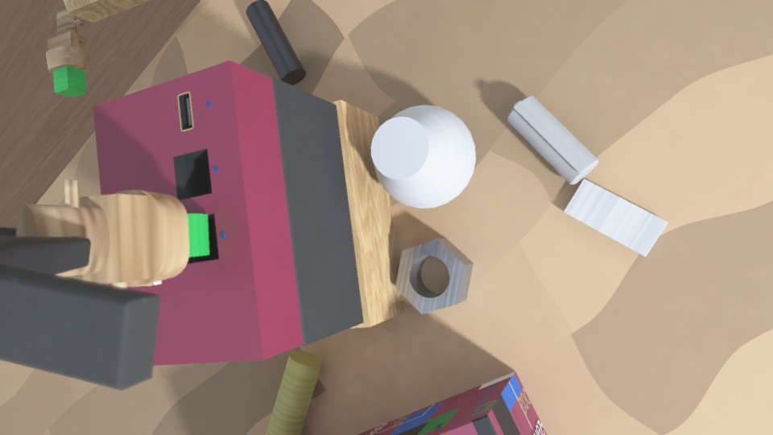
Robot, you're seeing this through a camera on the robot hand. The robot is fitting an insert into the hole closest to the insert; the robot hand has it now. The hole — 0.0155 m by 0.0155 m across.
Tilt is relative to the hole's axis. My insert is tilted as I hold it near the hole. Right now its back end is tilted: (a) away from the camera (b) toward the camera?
b
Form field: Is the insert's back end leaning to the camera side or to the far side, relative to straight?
The back end leans 8° to the camera side.
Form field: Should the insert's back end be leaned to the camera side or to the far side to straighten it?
The back end should be leaned 8° to the far side.
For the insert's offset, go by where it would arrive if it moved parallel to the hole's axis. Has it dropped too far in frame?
No
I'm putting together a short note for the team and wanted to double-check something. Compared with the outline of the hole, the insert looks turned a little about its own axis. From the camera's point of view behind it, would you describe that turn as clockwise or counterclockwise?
Clockwise
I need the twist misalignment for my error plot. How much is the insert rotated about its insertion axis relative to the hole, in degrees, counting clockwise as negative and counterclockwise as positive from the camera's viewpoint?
-5°
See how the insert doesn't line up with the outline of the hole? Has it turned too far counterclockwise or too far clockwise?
clockwise
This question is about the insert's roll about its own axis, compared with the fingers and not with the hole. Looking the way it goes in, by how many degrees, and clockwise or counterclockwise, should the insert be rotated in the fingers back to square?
It should be rotated 10° clockwise back to square.
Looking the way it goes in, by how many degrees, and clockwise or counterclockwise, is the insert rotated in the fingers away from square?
It's rotated 10° counterclockwise away from square.
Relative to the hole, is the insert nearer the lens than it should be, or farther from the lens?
Farther
